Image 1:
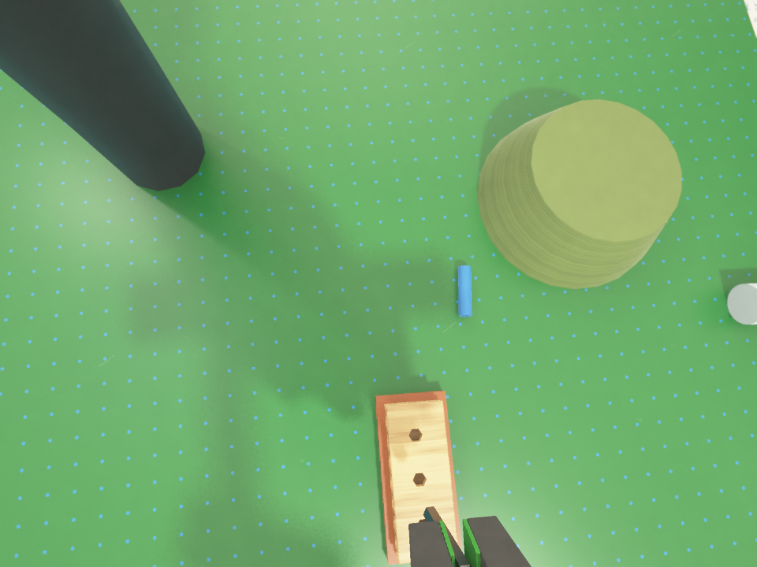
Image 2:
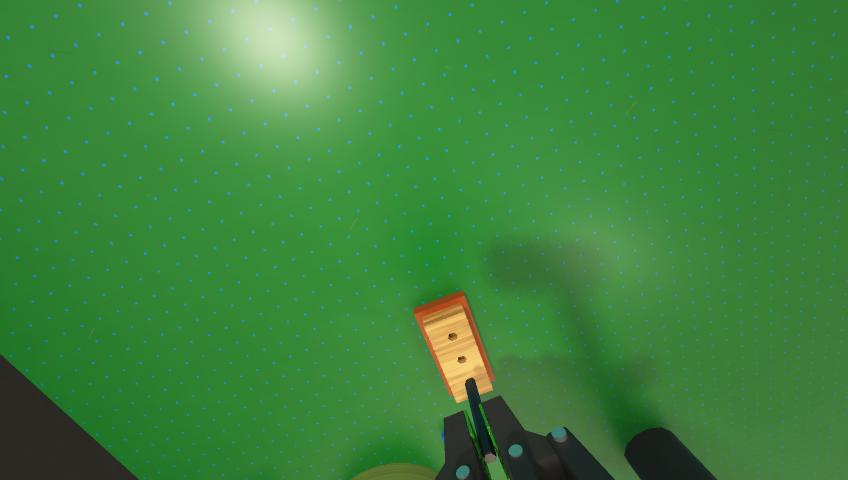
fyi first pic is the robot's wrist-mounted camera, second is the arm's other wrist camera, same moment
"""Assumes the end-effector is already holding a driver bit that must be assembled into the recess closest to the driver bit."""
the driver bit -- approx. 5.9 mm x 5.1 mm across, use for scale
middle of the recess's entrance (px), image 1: (419, 479)
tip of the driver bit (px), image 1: (430, 513)
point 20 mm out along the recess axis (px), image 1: (428, 491)
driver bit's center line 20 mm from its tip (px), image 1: (444, 537)
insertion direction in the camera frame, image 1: [-0.06, 0.21, 0.98]
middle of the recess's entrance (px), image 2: (462, 359)
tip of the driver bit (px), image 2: (469, 382)
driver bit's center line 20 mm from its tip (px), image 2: (477, 412)
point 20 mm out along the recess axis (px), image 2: (469, 384)
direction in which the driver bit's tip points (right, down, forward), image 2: [-0.04, -0.24, 0.97]
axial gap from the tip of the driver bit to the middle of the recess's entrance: 24.9 mm
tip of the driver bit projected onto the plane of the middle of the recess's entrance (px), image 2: (460, 351)
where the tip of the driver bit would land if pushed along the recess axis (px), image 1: (419, 495)
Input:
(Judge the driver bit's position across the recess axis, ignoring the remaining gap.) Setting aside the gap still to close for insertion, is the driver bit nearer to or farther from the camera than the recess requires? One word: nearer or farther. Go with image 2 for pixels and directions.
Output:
nearer
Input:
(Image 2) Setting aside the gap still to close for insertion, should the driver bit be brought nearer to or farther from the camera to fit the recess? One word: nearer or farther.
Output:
farther
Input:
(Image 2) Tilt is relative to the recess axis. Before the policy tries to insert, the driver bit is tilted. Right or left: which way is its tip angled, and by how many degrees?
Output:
Right, 2 degrees
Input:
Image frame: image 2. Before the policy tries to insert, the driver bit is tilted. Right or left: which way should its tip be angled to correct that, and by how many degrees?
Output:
Left, 2 degrees
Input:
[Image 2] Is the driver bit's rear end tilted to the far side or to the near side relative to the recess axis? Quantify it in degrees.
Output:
5° to the near side
